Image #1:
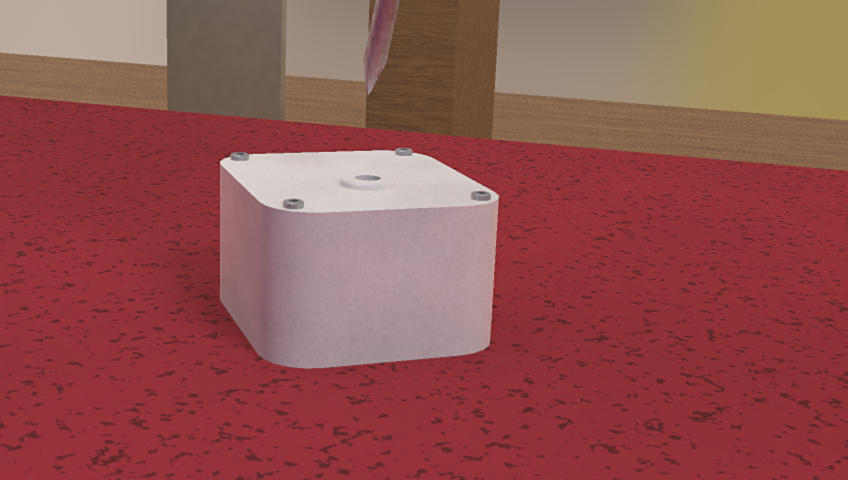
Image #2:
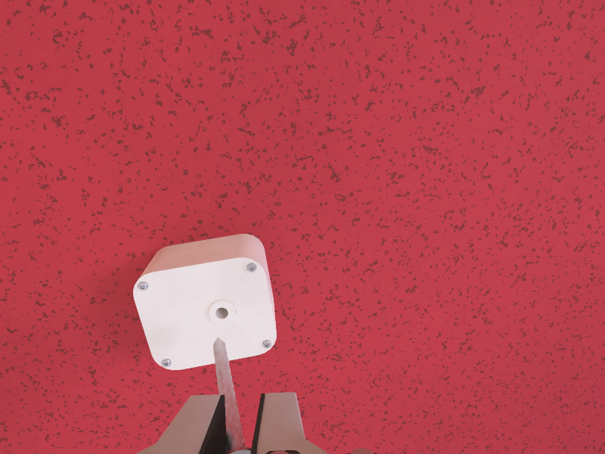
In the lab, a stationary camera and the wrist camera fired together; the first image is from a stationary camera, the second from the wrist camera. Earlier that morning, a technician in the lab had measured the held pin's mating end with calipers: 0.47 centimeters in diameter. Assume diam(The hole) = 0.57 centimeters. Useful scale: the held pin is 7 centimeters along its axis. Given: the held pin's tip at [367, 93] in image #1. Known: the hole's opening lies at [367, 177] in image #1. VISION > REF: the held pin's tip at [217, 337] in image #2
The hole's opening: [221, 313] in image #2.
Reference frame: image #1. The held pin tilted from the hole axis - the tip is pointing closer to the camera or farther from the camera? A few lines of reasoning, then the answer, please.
Tip at [367, 93]
10 mm back along its center line: [377, 48]
If it were straight, that would be at [369, 46]
The difference has a component of 0.8 px closer to the camera
At about 0.54 px/mm, that's 0.8 / 0.54 = 1.5 mm
Its back end leans asin(1.5 / 10) = 9° that way, so its tip points farther from the camera
Answer: Farther
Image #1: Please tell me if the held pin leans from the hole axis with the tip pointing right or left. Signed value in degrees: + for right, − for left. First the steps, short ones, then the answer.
Tip at [367, 93]
10 mm back along its center line: [377, 48]
If it were straight, that would be at [369, 46]
The difference has a component of 8.2 px right
At about 4.8 px/mm, that's 8.2 / 4.8 = 1.7 mm
Its back end leans asin(1.7 / 10) = 10° that way, so its tip points left
Answer: -10
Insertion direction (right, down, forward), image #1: [-0.04, 0.97, 0.26]
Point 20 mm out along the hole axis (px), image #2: [217, 339]
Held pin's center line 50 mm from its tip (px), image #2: [230, 415]
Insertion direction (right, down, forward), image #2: [-0.11, -0.30, 0.95]
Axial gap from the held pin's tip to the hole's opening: 18.2 mm
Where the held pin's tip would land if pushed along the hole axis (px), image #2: [221, 314]
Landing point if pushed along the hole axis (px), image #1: [365, 177]
